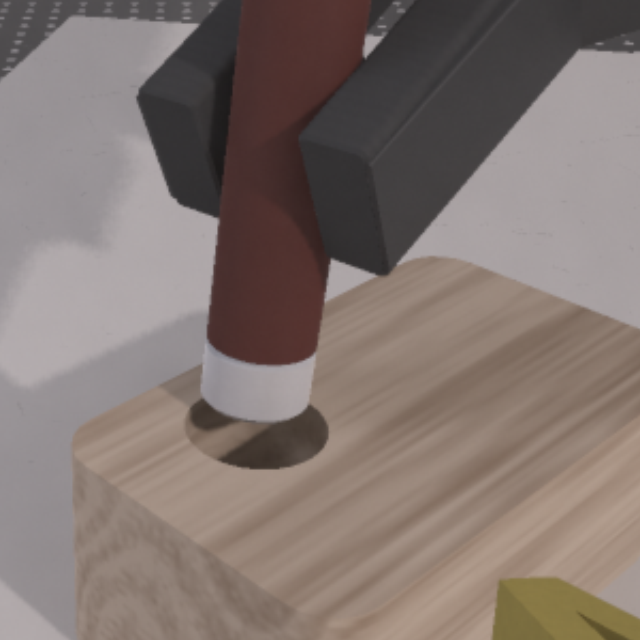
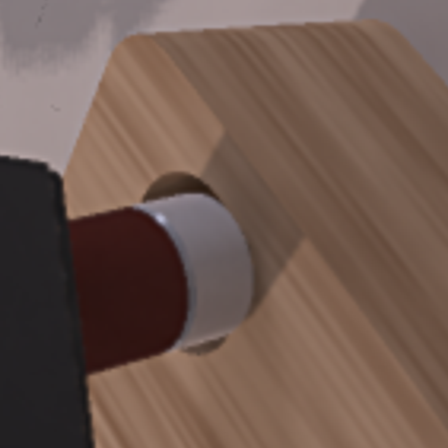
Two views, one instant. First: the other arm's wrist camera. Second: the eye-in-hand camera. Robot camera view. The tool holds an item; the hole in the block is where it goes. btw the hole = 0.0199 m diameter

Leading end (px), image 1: (253, 399)
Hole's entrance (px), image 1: (255, 426)
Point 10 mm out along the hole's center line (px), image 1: (260, 365)
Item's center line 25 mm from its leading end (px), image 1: (275, 236)
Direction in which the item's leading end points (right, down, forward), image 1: [-0.04, 0.89, 0.46]
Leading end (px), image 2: (209, 263)
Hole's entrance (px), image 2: (185, 263)
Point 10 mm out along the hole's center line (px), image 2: (108, 276)
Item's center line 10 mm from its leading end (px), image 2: (136, 282)
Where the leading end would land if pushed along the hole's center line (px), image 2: (215, 262)
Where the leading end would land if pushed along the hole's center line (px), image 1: (253, 404)
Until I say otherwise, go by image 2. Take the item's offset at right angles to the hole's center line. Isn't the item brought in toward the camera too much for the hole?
Yes
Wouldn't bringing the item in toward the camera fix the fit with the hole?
No
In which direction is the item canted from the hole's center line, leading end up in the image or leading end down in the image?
Up
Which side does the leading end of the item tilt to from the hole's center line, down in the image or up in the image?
Up
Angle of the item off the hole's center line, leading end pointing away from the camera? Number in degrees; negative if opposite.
4
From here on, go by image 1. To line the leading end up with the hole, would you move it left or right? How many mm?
1 mm right
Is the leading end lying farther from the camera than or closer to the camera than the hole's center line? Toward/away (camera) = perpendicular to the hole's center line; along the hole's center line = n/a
Farther
